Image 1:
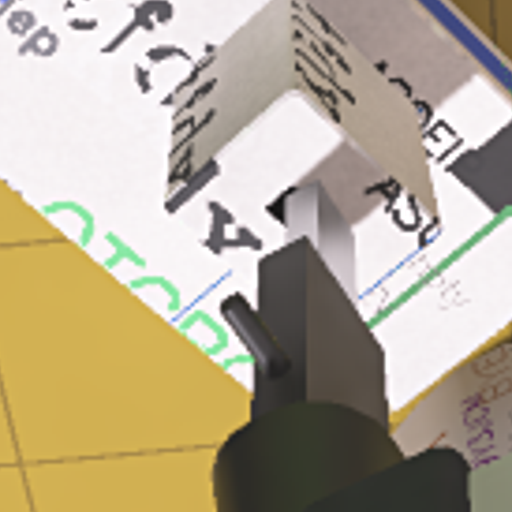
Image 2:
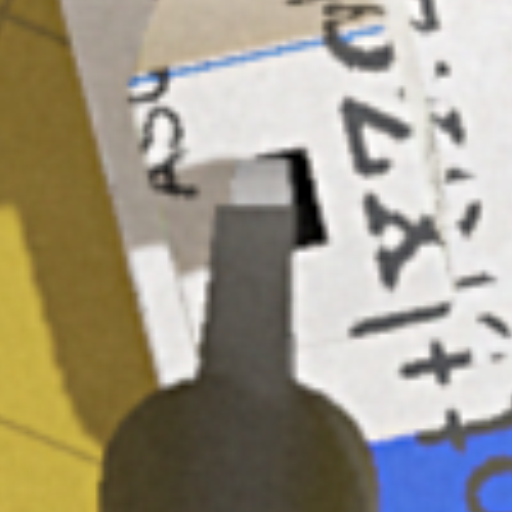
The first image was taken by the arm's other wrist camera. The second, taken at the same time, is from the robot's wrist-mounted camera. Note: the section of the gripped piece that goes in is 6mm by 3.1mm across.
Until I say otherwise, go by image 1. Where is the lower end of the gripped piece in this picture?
[320, 214]

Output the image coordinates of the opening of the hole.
[304, 219]

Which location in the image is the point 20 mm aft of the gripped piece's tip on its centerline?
[322, 348]

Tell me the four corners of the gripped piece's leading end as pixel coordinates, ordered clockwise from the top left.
[285, 194], [318, 177], [355, 233], [322, 250]

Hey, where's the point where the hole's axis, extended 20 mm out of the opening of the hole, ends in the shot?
[314, 355]

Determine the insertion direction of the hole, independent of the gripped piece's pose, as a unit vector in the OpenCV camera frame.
[-0.08, -0.40, 0.91]

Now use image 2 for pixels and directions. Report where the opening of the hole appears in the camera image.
[291, 200]

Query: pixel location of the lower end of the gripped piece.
[263, 207]

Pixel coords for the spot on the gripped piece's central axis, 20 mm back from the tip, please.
[252, 359]

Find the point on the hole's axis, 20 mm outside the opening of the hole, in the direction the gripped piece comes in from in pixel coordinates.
[274, 340]

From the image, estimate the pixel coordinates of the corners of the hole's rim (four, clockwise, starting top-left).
[250, 155], [307, 143], [331, 244], [275, 256]

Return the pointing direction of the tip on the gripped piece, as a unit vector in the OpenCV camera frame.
[0.00, -0.22, 0.97]

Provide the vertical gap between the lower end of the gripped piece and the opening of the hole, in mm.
0.8 mm

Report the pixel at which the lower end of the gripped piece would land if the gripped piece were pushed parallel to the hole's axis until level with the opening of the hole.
[263, 202]

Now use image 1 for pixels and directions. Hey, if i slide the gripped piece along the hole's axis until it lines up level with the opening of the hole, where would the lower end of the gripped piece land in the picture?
[320, 209]

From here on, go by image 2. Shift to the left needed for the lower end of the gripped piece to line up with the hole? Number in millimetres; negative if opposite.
-1.5

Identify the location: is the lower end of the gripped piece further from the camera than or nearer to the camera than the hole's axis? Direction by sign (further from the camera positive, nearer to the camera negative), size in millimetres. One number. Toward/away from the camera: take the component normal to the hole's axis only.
+0.3

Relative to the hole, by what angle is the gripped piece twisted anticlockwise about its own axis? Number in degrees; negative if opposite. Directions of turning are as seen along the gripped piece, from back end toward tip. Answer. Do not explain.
-13

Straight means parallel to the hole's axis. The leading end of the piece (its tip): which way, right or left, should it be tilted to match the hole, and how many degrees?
Right, 2°

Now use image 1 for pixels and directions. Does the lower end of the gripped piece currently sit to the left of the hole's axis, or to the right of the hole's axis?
Right

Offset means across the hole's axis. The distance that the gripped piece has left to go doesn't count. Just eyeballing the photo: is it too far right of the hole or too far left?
It's too far right.
